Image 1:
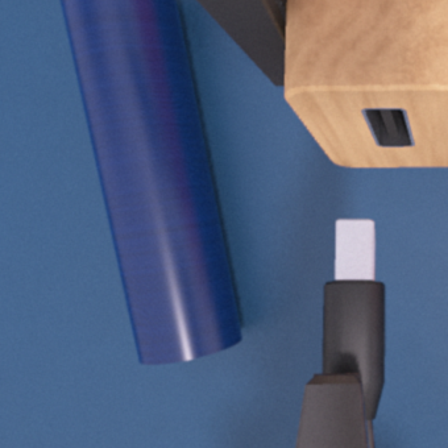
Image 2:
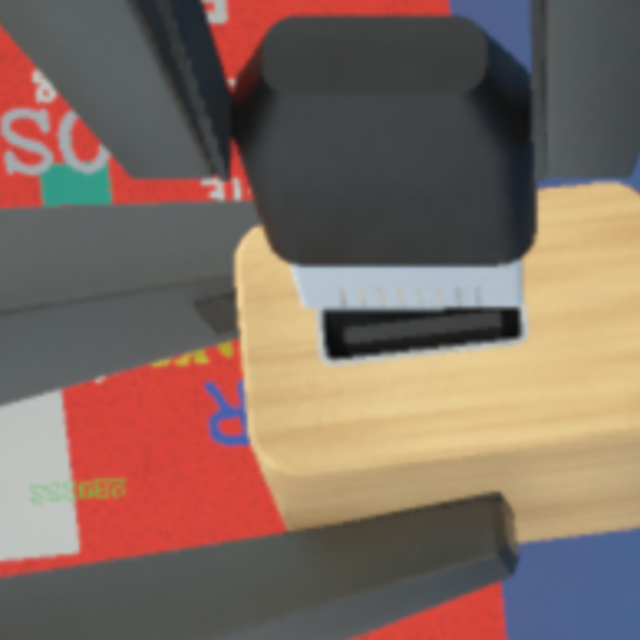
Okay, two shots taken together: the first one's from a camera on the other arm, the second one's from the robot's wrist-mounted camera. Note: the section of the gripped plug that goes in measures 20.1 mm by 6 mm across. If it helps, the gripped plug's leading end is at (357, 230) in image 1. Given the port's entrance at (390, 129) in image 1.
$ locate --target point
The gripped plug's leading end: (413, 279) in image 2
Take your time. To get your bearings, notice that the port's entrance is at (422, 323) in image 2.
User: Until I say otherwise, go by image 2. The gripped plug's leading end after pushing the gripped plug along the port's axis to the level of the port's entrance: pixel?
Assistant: (428, 372)
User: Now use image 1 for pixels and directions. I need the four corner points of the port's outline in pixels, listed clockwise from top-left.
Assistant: (363, 109), (402, 108), (412, 146), (380, 146)
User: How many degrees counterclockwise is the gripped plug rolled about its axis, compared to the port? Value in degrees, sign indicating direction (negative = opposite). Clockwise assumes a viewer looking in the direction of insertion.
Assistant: -7
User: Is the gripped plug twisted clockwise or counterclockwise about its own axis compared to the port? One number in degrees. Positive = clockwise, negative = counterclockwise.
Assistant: 7
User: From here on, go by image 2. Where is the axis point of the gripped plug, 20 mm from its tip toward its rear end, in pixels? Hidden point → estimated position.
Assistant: (390, 149)
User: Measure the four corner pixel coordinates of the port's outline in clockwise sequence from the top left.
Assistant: (320, 307), (516, 285), (524, 339), (325, 362)
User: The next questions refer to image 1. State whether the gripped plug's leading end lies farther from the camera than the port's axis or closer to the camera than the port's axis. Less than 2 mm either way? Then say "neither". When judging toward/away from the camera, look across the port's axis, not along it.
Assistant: neither
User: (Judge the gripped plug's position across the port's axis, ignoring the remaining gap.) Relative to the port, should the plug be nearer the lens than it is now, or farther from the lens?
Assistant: Nearer
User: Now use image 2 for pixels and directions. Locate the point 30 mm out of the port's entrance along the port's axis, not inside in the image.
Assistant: (394, 150)
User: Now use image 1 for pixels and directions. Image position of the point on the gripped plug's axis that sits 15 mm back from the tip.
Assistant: (356, 315)
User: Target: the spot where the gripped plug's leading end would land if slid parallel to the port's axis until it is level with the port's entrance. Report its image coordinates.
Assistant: (358, 129)
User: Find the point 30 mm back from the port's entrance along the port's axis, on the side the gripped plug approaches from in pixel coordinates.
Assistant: (389, 296)
